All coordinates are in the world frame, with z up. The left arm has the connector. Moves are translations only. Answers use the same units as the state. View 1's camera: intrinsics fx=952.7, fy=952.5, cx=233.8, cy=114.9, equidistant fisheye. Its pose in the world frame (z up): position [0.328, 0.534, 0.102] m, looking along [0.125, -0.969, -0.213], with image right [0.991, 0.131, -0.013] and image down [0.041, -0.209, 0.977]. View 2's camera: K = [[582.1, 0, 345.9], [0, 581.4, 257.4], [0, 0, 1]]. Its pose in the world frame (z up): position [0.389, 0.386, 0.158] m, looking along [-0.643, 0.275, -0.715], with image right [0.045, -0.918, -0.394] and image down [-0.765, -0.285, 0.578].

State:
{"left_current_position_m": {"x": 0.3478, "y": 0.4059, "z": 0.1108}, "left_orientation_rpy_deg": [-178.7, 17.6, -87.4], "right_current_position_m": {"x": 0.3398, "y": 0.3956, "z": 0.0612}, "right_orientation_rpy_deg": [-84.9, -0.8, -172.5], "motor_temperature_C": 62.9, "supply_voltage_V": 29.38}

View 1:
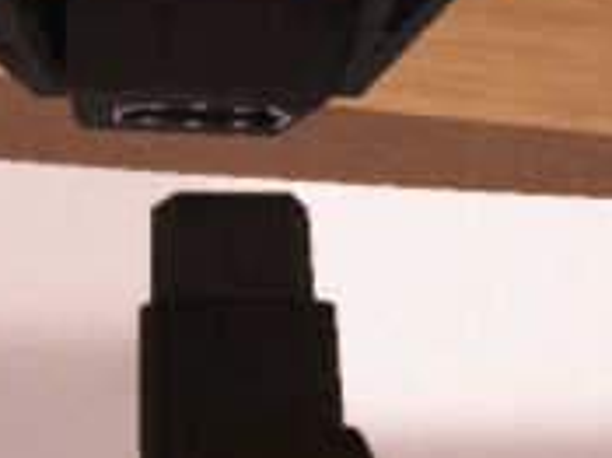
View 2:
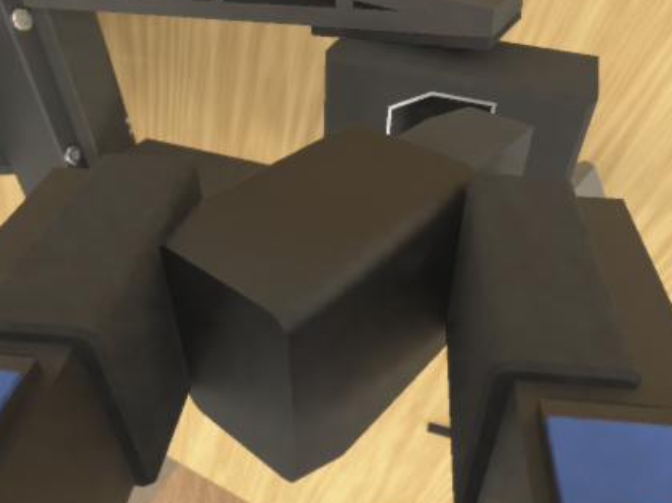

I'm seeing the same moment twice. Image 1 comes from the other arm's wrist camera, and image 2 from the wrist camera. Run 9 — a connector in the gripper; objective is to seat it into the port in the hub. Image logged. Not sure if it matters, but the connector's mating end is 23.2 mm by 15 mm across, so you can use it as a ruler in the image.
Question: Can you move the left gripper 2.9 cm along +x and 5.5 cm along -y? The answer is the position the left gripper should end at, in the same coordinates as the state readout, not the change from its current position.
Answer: {"x": 0.3768, "y": 0.3509, "z": 0.1108}

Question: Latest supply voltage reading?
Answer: 29.38 V
